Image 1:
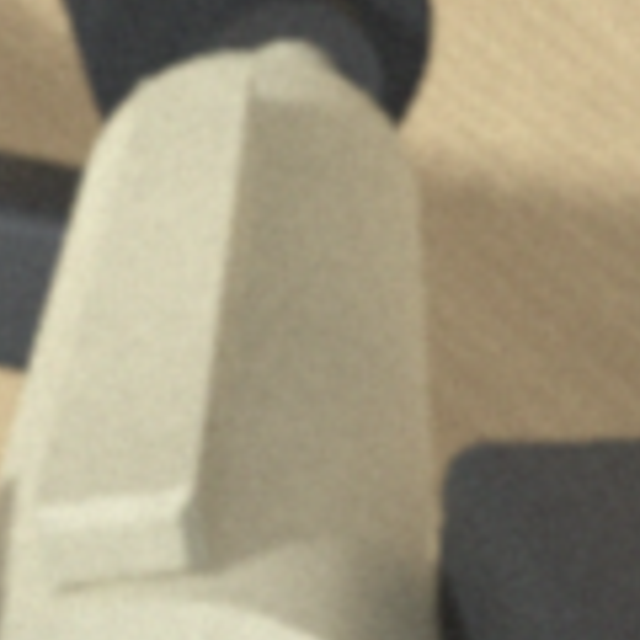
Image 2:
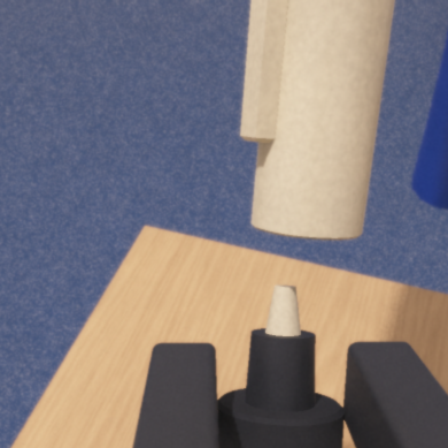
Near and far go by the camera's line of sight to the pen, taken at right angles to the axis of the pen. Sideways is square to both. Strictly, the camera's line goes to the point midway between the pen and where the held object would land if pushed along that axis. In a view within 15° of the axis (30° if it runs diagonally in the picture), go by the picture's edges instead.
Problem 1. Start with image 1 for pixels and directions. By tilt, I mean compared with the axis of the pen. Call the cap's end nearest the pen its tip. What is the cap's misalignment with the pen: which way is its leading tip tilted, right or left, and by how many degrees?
Right, 8.9 degrees

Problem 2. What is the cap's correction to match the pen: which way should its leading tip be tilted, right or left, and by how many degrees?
Left, 8.9 degrees

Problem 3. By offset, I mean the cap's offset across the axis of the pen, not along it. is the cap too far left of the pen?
yes

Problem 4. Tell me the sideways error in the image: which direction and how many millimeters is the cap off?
Left, 4 mm
